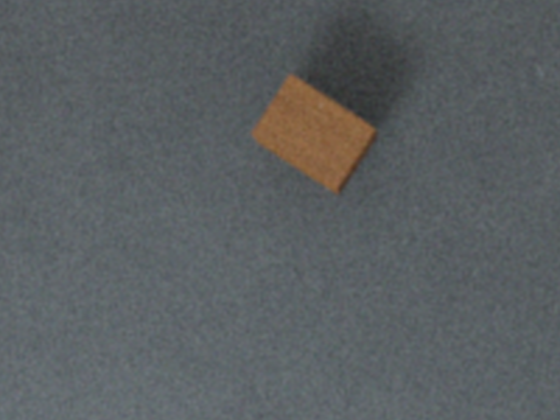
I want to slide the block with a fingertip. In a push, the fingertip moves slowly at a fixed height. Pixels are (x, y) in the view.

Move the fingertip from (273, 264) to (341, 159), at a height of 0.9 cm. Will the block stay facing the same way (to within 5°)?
No

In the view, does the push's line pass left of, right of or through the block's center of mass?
Right of it

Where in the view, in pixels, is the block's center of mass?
(315, 136)

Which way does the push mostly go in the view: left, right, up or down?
up
